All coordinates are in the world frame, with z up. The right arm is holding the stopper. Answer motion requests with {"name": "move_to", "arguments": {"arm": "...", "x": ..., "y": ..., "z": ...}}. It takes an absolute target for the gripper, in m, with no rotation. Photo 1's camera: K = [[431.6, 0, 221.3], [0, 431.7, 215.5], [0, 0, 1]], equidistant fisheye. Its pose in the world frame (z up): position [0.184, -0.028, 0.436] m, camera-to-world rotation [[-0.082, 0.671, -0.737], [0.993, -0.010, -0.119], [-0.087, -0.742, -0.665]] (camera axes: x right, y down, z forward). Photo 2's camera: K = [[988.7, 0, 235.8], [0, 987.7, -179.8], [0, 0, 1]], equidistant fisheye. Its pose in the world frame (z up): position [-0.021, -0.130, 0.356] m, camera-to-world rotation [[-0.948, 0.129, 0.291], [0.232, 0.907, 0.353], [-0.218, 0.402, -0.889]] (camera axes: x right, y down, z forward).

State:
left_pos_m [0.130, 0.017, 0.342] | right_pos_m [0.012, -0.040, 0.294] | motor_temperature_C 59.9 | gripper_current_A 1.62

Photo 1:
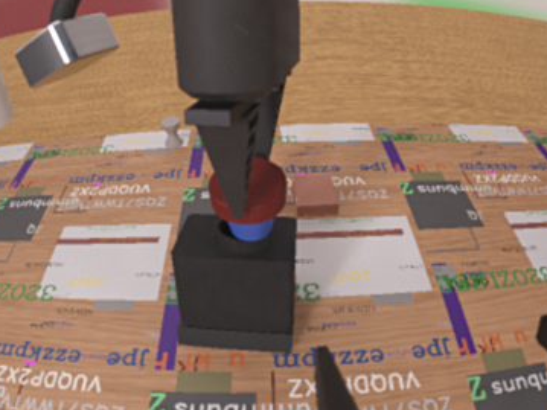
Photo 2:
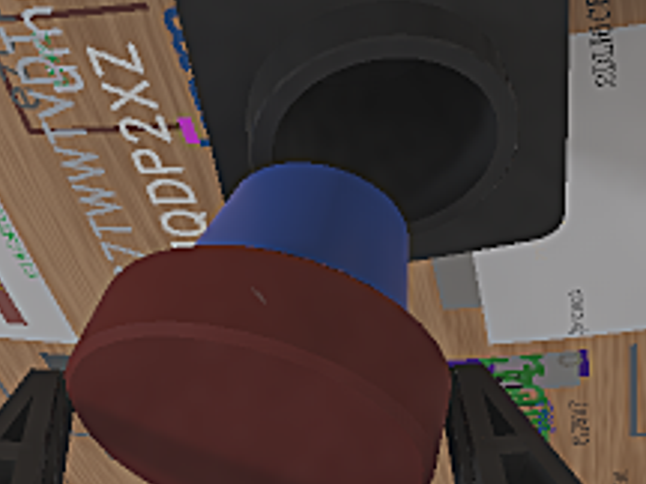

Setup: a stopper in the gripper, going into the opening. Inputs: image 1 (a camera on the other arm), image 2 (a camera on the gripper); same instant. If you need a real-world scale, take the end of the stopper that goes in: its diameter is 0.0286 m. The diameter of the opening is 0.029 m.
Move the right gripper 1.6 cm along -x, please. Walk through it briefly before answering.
Now at [0.012, -0.040, 0.294]
Move by [-0.016, 0.000, 0.000]
x: 0.012 - 0.016 = -0.004
y: -0.040 + 0.000 = -0.040
z: 0.294 + 0.000 = 0.294
Answer: {"name": "move_to", "arguments": {"arm": "right", "x": -0.004, "y": -0.040, "z": 0.294}}
